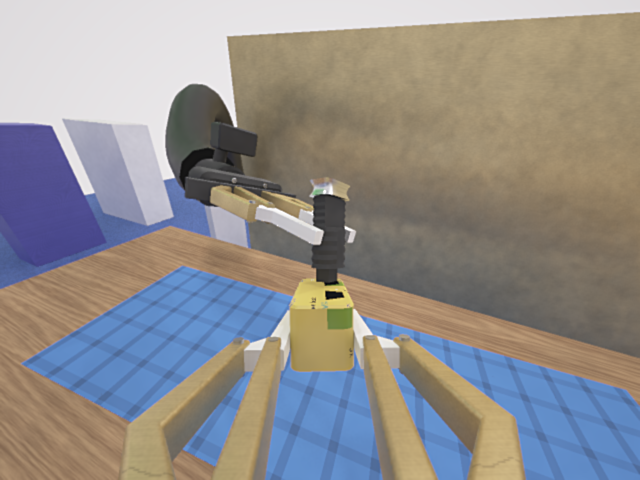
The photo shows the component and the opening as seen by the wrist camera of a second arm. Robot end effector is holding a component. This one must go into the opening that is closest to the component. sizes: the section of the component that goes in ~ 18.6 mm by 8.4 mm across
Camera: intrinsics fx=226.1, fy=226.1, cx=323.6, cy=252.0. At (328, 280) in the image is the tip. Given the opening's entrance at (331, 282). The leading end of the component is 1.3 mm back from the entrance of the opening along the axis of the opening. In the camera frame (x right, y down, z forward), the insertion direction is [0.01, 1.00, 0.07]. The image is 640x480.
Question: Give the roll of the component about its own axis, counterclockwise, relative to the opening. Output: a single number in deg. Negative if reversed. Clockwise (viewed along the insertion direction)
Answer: -36

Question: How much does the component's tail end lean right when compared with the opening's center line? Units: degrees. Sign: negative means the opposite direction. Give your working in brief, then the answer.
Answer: Tip at (328, 280)
50 mm back along its center line: (330, 210)
If it were straight, that would be at (327, 210)
The difference has a component of 2.6 px right
At about 1.42 px/mm, that's 2.6 / 1.42 = 1.8 mm
Its tail end leans asin(1.8 / 50) = 2° that way, so its tip points left
Answer: 2
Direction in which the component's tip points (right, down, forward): [-0.02, 1.00, 0.06]
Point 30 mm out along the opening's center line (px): (331, 240)
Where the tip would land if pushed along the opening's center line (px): (328, 282)
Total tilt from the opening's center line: 2°
